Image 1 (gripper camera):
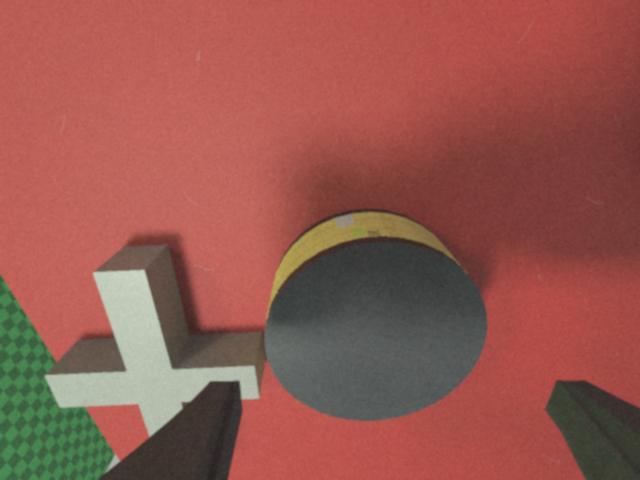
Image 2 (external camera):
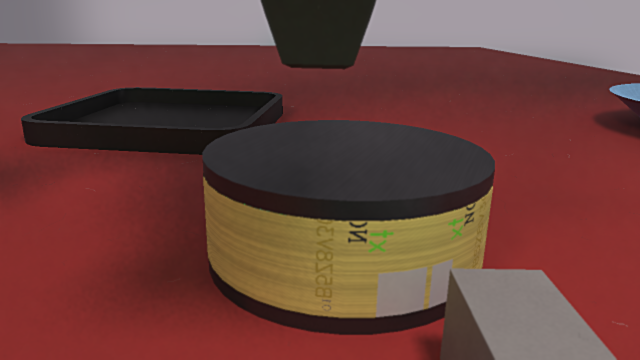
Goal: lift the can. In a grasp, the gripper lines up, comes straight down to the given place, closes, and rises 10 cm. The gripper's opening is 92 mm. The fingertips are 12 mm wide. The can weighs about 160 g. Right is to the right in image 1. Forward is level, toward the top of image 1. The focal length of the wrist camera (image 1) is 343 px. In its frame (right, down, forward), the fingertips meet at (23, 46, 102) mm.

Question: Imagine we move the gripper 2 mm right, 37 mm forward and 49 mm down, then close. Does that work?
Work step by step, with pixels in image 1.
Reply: Open fingertips: (262, 218) and (500, 221)
Their height above the table: 16 mm
Way in: clear.
The fingers overlap it by 19 mm from their tips.
They only catch its edge, so the first finger pushes it aside.
Answer: No.
